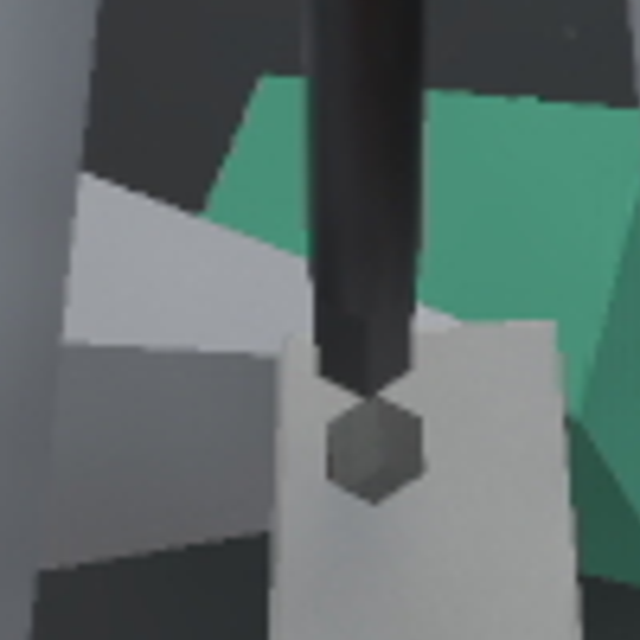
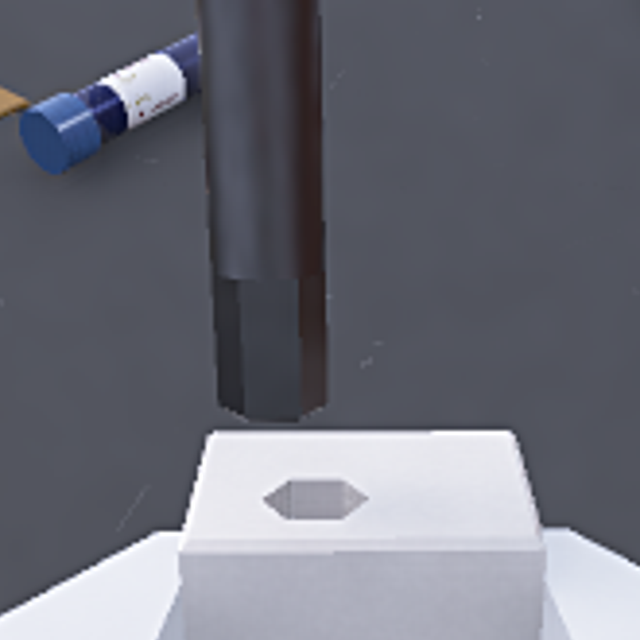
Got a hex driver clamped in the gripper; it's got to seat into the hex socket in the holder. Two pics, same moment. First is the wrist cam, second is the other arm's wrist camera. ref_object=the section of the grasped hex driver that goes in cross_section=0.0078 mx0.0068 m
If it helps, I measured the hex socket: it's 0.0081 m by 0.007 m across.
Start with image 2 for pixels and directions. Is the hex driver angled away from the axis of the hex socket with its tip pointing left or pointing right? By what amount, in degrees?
0°
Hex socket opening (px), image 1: (374, 448)
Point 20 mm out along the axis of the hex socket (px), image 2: (307, 228)
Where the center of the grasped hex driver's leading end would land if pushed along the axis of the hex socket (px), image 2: (277, 500)
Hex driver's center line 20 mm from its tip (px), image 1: (363, 166)
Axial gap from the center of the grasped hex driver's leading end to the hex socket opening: 7.2 mm
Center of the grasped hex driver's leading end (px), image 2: (273, 410)
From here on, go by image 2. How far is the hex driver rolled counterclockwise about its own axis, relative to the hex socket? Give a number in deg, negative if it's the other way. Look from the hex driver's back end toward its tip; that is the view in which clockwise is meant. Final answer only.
3
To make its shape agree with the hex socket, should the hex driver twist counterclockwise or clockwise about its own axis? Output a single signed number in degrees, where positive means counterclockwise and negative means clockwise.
-3
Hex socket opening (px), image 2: (315, 498)
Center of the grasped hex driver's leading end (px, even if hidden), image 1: (363, 350)
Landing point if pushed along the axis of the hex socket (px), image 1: (371, 410)
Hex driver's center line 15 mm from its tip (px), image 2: (265, 193)
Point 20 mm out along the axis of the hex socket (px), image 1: (351, 273)
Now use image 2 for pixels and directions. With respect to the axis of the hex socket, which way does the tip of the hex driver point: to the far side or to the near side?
Near side
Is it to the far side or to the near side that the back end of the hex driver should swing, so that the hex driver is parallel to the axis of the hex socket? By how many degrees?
5° to the near side
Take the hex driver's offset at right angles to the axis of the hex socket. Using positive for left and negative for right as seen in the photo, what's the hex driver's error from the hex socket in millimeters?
+2.8 mm
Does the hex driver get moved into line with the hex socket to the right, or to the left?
right
